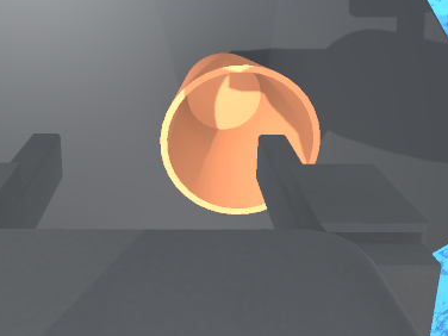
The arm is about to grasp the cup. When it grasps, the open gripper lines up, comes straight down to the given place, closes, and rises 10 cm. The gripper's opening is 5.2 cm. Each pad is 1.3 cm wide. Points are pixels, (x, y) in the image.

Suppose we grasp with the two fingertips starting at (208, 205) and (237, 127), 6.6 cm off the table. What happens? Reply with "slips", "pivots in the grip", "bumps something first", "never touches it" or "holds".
holds
